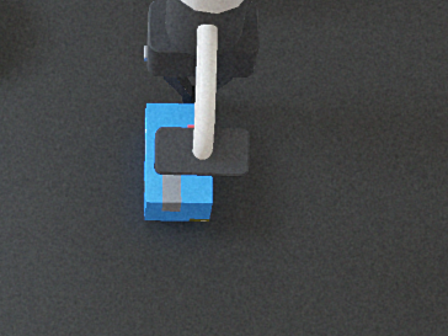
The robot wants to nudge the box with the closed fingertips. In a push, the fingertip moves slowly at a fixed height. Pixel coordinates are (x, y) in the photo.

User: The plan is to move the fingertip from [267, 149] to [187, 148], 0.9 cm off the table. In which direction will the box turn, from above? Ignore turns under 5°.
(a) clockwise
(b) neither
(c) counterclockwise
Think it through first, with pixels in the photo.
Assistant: In the photo, it goes mostly left.
The center of mass is at [177, 162]. Projected to the push's height, it's at [177, 167].
The push's line passes above the center of mass.
Pushing left, above the center of mass, turns it counterclockwise.
Answer: c
